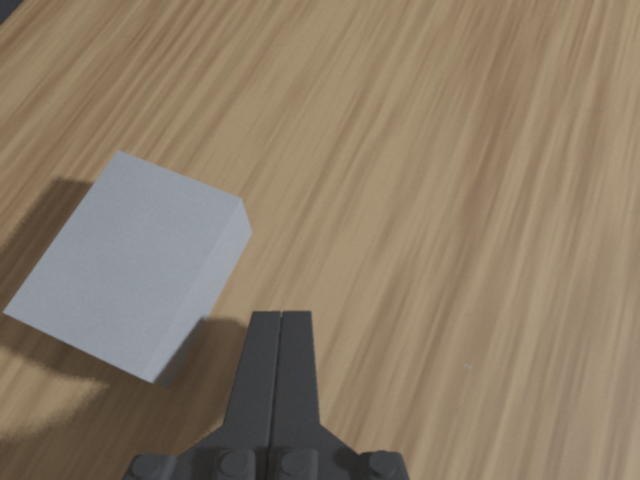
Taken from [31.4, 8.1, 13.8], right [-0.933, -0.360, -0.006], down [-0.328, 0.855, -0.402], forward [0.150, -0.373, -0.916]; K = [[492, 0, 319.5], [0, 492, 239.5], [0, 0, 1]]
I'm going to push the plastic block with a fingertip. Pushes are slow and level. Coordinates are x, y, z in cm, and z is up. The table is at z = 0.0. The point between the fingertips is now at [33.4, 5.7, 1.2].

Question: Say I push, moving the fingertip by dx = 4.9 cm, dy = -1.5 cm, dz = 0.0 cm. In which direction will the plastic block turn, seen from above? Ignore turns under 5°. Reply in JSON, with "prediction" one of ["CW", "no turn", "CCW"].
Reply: {"prediction": "CCW"}
